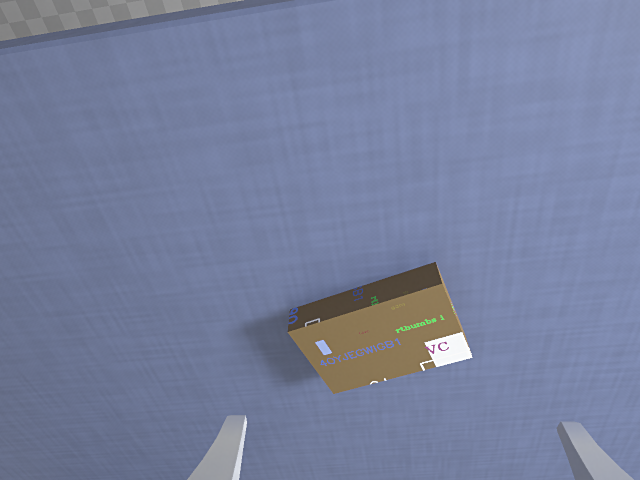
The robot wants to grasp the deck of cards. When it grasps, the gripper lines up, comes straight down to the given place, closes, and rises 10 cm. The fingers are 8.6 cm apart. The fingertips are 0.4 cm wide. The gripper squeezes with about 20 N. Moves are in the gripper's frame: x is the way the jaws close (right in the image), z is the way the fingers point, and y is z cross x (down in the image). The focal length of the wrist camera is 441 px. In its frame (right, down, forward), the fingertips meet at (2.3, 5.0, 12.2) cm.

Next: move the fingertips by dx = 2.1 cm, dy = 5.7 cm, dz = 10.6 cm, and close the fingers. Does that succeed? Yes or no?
No
